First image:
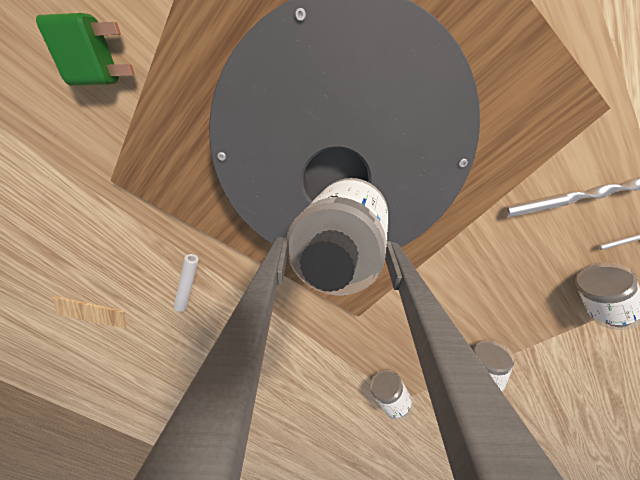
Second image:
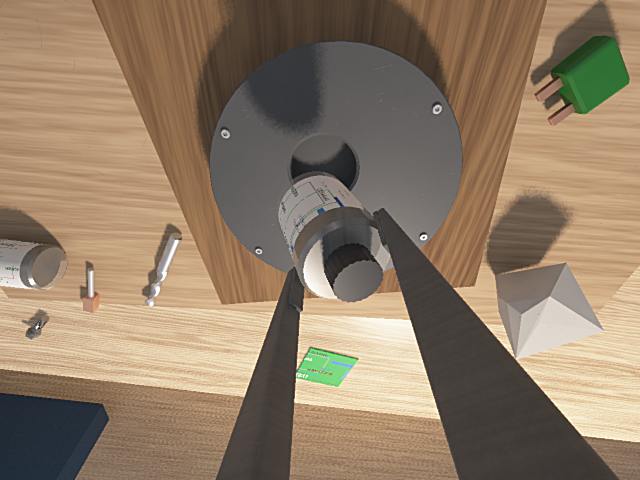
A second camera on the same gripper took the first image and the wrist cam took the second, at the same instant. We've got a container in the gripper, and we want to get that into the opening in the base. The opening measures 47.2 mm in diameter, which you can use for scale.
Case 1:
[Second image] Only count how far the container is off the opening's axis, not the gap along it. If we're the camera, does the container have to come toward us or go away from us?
toward us
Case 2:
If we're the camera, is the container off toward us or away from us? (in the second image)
away from us
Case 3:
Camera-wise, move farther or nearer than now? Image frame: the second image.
Nearer
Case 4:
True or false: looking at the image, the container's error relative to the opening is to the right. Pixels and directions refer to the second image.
False
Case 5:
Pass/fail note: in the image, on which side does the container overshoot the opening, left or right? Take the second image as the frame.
Left
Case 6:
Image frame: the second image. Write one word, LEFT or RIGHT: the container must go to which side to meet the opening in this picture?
RIGHT
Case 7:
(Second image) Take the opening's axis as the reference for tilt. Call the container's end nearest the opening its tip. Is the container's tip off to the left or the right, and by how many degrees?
The left, 17°
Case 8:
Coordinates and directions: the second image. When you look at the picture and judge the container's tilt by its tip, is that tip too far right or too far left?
The tip is too far left.
